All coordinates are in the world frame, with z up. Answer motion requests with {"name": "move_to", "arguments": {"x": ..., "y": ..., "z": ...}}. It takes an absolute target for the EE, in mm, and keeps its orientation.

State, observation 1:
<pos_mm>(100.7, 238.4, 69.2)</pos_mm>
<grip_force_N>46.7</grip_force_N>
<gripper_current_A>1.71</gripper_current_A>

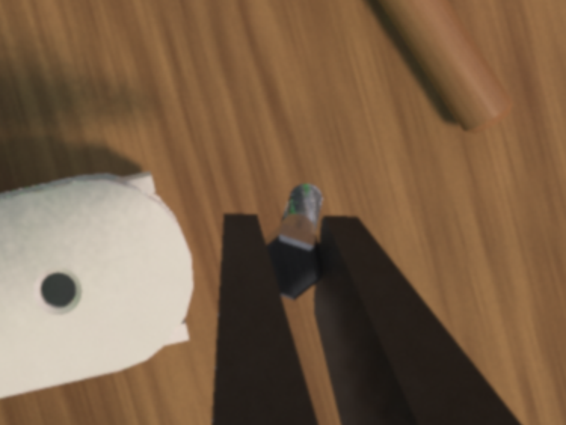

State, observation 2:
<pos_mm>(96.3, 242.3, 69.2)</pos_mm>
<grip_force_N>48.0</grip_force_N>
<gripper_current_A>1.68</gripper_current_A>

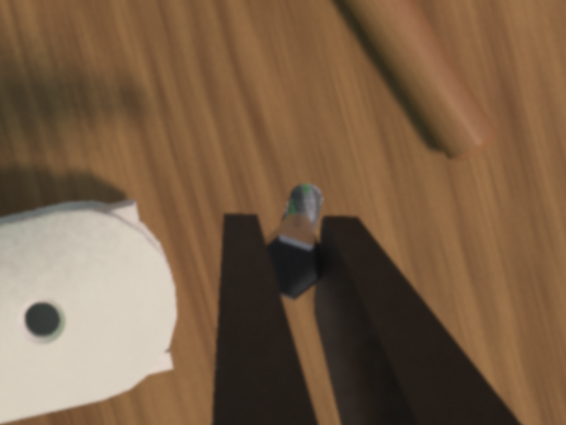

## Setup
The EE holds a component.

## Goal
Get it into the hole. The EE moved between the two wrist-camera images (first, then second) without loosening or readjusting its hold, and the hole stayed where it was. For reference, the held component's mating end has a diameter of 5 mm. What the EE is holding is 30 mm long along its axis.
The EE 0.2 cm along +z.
{"name": "move_to", "arguments": {"x": 96.3, "y": 242.3, "z": 71.2}}
